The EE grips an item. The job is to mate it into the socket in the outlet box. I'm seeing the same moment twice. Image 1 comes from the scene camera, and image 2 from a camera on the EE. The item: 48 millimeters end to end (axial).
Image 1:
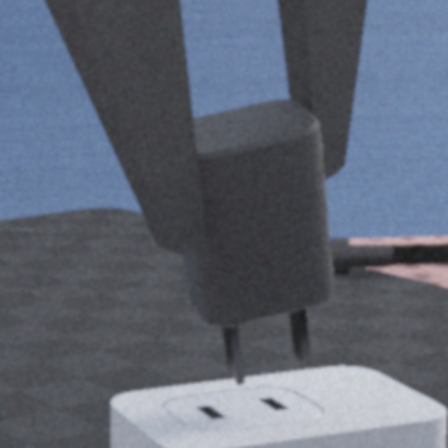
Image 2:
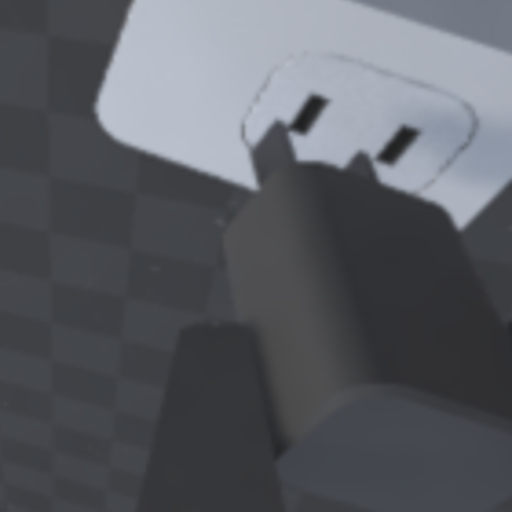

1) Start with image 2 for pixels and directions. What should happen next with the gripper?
Tilt the item's rear end 15.6 degrees left and 5.4 degrees to the far side, pivoting on its tip. Roll it 9.7 degrees counterclockwise, as seen from its rear end. Shift the item 5 mm right and 2 mm to the far side. Then guide it straight in.
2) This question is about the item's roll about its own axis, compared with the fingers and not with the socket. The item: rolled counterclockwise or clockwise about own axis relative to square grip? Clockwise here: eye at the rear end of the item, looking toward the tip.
Clockwise
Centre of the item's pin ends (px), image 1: (269, 369)
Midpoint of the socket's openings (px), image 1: (242, 408)
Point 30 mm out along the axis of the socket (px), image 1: (244, 247)
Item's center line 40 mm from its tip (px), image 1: (246, 169)
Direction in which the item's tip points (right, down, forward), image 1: [0.17, 0.86, 0.49]
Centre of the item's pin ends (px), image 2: (307, 151)
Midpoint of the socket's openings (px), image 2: (352, 130)
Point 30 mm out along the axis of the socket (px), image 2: (335, 302)
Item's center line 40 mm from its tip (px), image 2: (388, 395)
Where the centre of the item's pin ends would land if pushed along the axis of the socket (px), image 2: (312, 118)
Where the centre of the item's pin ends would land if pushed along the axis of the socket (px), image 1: (269, 404)
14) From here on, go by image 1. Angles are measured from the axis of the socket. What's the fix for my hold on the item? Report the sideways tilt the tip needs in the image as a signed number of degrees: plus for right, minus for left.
-6.6°
